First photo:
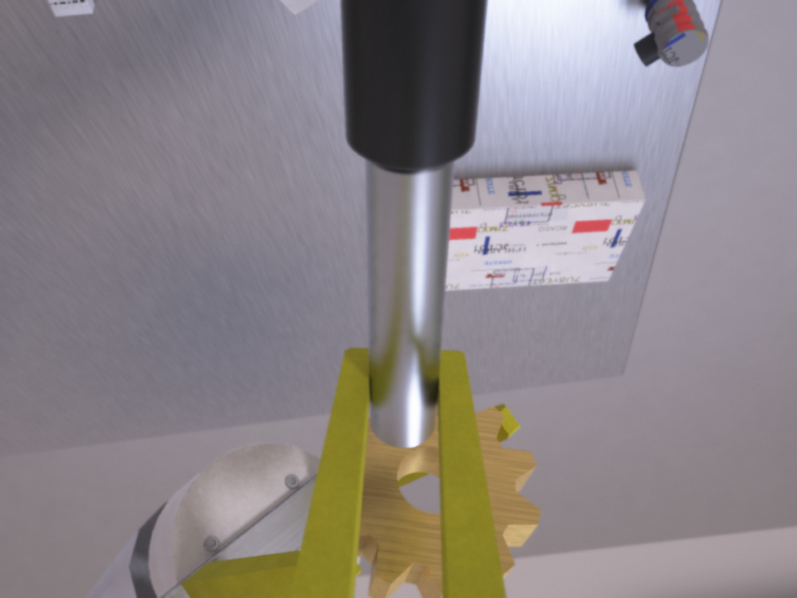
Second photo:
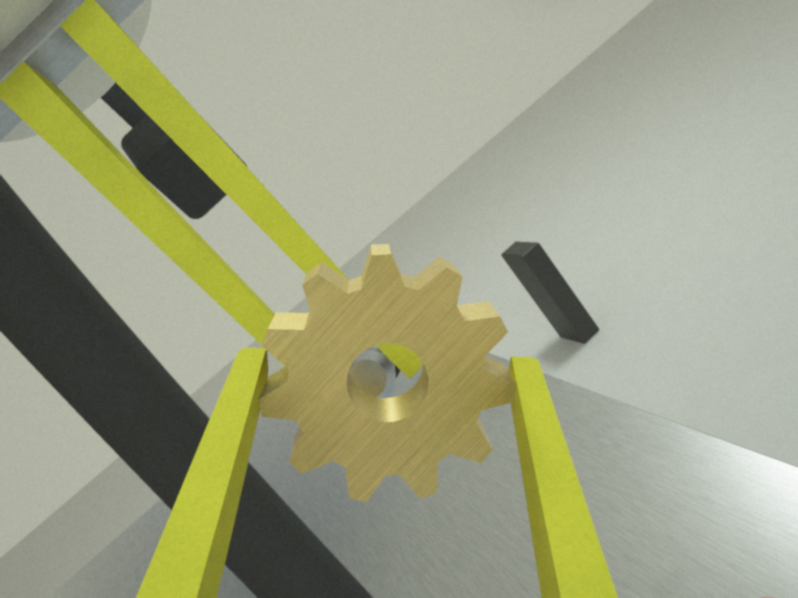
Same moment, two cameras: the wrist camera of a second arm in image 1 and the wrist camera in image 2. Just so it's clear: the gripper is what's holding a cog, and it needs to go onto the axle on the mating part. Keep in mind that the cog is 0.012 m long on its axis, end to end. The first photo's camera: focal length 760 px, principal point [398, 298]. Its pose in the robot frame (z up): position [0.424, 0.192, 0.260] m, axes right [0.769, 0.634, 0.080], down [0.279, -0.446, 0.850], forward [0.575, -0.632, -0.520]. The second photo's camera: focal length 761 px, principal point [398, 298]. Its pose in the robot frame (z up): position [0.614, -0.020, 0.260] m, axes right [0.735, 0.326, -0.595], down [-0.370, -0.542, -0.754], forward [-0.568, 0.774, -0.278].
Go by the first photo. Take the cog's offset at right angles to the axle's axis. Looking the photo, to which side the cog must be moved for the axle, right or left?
Left
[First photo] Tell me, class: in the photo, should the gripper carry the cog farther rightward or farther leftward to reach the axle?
It should carry it farther leftward.
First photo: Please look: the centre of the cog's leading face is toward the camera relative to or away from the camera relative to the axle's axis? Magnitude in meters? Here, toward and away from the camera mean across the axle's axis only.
toward, 0.0002 m
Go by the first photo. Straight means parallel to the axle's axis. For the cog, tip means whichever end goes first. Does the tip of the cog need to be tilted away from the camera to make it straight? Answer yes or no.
yes
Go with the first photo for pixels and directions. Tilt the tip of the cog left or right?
Left
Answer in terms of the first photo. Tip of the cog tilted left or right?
Right
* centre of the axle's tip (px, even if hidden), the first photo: [402, 427]
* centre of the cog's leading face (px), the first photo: [432, 479]
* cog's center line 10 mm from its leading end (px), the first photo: [423, 498]
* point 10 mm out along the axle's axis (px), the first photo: [402, 459]
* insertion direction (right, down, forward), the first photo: [0.01, -0.74, -0.67]
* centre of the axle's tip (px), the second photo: [366, 379]
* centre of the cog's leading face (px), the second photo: [385, 362]
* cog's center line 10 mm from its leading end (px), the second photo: [387, 378]
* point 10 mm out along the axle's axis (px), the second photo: [365, 384]
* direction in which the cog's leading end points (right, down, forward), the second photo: [-0.05, -0.21, 0.98]
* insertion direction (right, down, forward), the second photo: [-0.01, 0.01, 1.00]
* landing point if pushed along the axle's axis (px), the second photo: [386, 357]
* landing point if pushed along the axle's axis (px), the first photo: [435, 430]
